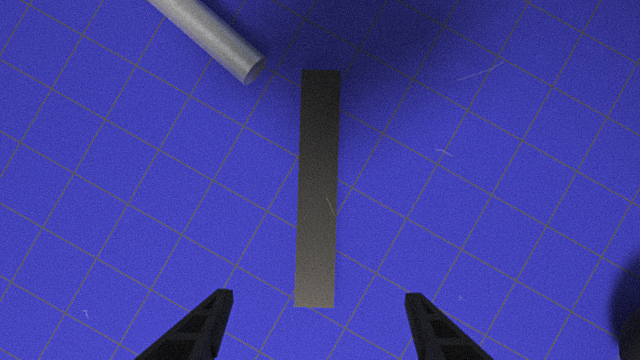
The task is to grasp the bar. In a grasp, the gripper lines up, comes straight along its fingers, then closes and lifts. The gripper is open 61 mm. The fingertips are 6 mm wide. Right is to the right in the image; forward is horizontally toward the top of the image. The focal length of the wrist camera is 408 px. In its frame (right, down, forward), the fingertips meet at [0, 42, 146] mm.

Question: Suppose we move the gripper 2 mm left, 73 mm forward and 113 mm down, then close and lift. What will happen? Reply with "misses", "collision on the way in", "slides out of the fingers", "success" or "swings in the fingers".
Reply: success

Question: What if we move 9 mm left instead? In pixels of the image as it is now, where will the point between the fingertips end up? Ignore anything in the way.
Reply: [293, 296]

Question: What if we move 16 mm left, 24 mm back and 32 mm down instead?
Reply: [283, 331]
